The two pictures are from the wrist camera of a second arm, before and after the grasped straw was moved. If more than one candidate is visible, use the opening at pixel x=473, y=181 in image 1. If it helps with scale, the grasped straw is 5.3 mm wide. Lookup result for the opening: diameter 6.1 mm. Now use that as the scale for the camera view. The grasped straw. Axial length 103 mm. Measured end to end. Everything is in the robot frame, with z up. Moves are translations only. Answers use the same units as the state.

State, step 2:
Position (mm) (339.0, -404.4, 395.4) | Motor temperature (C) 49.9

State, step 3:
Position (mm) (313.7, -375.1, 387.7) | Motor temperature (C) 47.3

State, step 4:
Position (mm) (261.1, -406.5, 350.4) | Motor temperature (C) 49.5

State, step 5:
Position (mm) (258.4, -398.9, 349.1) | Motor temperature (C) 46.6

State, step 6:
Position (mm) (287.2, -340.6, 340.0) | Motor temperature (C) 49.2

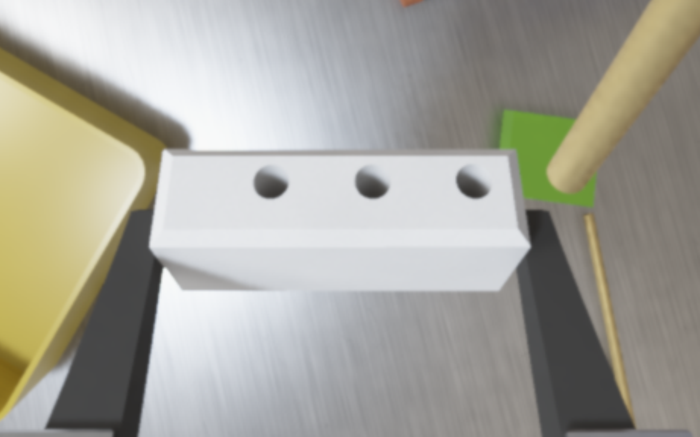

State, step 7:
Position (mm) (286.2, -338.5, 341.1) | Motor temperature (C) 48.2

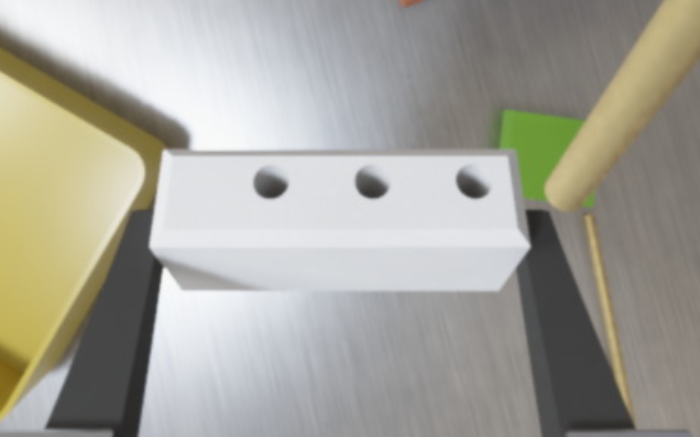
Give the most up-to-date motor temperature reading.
48.2 C
